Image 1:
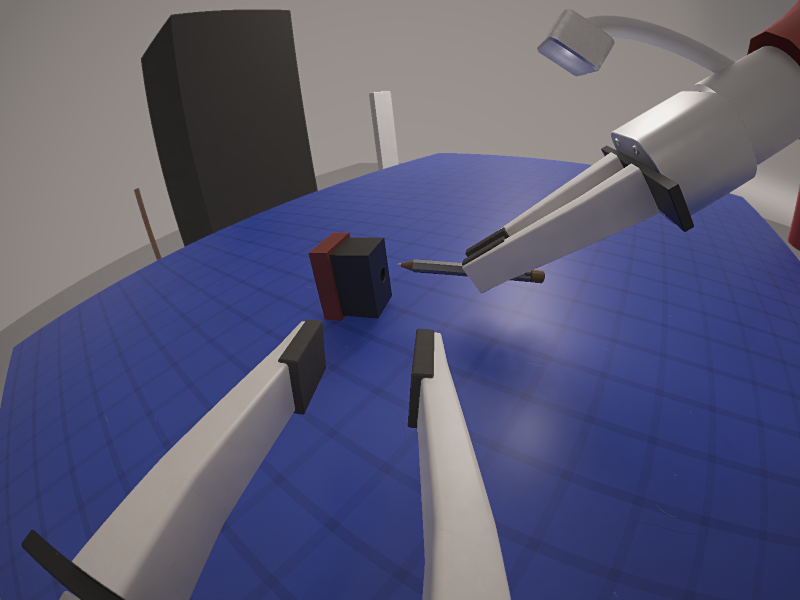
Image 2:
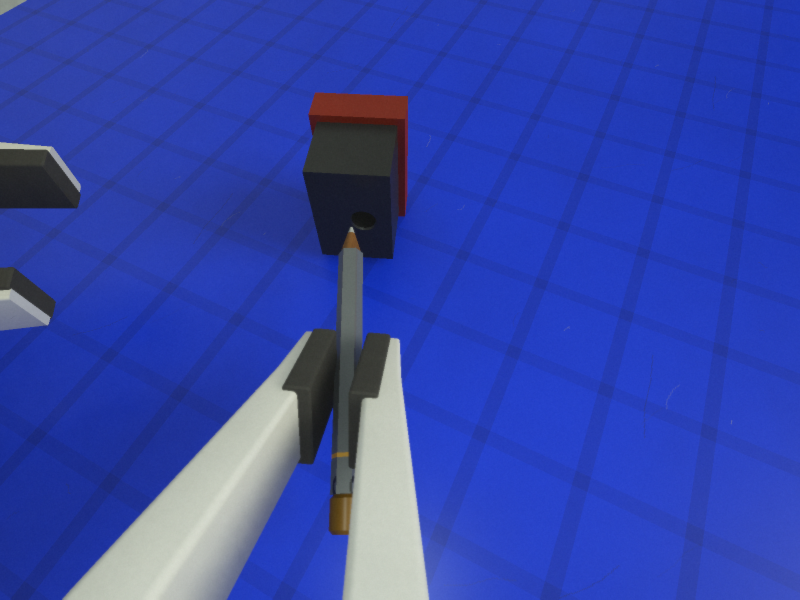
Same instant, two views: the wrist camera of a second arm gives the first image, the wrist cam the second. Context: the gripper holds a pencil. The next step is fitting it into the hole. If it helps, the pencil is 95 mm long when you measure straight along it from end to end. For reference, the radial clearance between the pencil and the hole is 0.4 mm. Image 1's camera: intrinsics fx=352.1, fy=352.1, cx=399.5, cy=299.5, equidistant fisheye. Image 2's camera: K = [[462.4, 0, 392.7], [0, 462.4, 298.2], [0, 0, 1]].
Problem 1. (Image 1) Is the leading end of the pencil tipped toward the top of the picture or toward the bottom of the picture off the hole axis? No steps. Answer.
Up

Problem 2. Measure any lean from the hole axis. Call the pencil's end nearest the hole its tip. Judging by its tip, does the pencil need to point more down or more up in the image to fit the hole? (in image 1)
down

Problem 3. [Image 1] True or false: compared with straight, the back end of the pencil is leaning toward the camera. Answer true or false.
false

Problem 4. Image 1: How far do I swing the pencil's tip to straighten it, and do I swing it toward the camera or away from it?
9°, away from the camera

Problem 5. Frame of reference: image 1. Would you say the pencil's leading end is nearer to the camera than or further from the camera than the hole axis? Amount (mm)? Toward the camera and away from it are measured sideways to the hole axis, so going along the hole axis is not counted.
Nearer, 5.9 mm

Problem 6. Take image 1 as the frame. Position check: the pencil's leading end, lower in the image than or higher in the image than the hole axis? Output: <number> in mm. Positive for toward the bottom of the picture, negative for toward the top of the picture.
-7.1

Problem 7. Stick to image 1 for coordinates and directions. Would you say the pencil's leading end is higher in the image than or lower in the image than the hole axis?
Higher
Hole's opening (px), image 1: (383,275)
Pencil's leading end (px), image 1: (397,264)
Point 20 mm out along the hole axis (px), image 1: (412,276)
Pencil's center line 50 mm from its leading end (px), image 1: (475,270)
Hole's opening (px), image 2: (363,221)
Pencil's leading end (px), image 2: (351,227)
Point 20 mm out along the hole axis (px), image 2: (355,263)
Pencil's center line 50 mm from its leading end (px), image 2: (348,366)
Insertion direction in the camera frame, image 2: [0.10, -0.84, 0.53]
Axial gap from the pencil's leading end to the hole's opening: 11.2 mm
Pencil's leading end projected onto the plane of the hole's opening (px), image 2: (356,203)
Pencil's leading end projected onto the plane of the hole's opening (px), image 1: (380,264)

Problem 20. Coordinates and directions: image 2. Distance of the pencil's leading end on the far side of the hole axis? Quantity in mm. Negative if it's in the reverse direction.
-8.4

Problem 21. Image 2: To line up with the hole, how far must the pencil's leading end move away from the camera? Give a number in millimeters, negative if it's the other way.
8.4

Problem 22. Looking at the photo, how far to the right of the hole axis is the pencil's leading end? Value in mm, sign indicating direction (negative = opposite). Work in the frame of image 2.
-3.8
